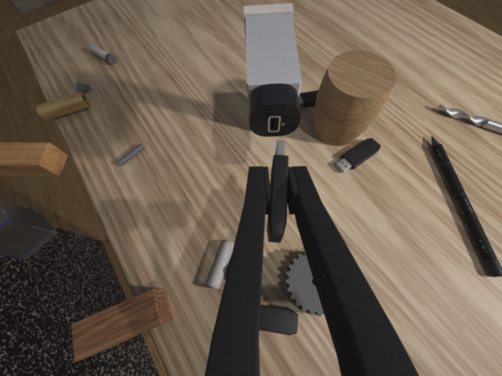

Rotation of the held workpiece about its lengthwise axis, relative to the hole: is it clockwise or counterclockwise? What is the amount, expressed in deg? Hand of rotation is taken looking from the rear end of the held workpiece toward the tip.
2° clockwise
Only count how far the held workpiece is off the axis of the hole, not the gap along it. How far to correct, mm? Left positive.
2 mm
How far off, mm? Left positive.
-2 mm
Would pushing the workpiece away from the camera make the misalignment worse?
No
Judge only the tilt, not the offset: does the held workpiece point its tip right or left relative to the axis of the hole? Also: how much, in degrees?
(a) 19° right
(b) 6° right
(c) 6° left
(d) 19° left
b
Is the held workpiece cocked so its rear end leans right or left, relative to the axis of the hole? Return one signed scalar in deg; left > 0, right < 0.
6
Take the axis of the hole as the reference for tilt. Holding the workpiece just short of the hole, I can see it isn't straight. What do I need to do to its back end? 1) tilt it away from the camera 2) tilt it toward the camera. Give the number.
1
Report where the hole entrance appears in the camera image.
[274, 124]
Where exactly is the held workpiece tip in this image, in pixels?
[280, 146]
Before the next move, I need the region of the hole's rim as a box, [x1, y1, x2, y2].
[269, 117, 279, 131]
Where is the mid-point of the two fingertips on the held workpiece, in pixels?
[276, 177]
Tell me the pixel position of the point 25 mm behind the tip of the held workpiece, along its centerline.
[278, 184]
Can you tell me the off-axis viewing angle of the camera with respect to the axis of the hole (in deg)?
51
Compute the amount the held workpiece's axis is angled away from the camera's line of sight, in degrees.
52
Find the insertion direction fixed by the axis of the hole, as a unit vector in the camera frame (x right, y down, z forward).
[-0.02, -0.92, 0.40]
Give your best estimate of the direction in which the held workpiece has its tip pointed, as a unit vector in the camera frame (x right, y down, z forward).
[0.10, -0.88, 0.46]
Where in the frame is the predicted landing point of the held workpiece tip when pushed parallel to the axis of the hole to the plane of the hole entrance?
[278, 121]
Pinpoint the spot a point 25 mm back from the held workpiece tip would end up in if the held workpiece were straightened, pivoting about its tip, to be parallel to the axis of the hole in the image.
[283, 186]
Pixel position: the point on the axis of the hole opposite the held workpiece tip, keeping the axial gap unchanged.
[276, 149]
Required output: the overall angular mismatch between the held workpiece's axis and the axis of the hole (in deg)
8
